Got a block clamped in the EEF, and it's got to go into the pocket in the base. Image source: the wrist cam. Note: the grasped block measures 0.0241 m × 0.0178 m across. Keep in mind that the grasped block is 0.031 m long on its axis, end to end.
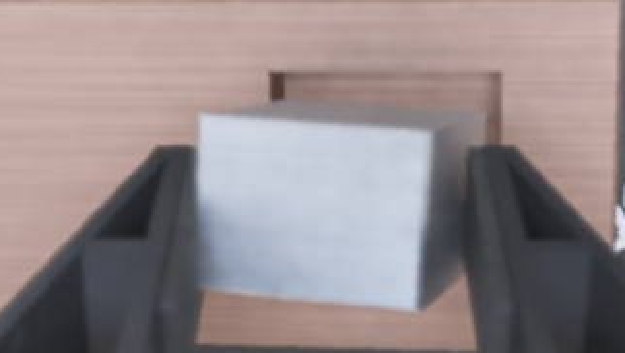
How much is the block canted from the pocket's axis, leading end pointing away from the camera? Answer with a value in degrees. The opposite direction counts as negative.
9

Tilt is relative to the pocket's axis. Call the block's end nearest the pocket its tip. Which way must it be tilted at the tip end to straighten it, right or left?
left

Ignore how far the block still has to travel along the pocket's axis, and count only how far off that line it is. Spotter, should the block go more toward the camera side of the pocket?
No

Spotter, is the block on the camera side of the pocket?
Yes

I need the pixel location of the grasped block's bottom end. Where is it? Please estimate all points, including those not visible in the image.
(382, 180)

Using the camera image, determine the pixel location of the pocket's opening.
(385, 158)

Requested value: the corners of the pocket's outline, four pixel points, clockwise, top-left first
(268, 70), (502, 70), (500, 245), (275, 241)

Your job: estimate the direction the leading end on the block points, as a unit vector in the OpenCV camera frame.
[0.28, -0.11, 0.95]

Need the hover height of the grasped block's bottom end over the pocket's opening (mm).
14 mm

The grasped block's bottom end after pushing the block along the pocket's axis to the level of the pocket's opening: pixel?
(391, 145)

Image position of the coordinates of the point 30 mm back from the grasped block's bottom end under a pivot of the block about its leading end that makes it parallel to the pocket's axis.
(356, 273)
